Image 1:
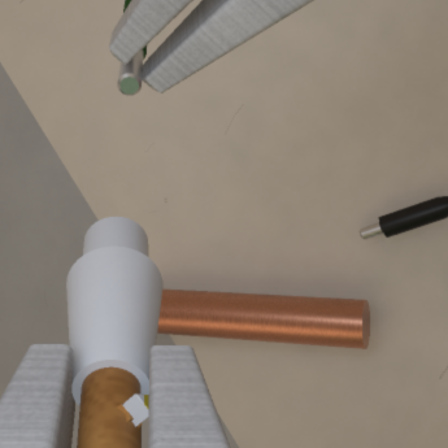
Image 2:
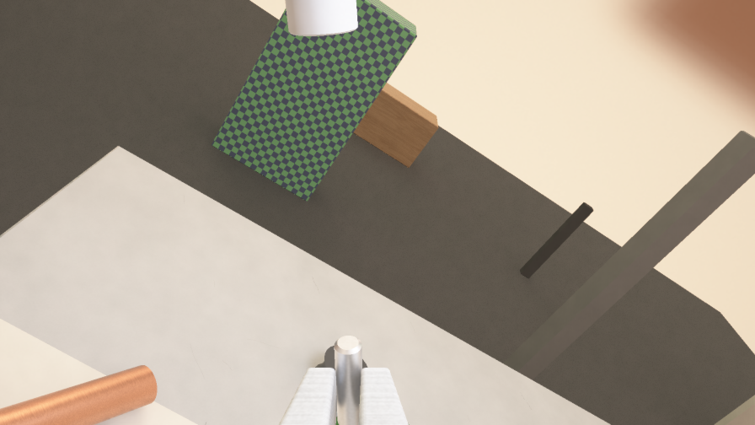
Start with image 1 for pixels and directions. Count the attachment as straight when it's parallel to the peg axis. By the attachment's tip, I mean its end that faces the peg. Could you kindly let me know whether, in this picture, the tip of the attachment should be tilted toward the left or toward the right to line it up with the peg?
The tip should be tilted toward the right.
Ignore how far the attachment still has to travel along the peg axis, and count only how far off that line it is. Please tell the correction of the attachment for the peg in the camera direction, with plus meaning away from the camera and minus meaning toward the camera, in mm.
-4.6 mm
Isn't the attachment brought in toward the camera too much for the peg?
No
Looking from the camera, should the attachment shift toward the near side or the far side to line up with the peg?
Near side
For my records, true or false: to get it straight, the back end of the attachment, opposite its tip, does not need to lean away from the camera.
True
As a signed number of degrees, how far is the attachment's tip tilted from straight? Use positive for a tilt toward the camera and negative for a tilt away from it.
+2.7°
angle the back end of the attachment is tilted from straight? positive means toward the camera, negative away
-2.7°
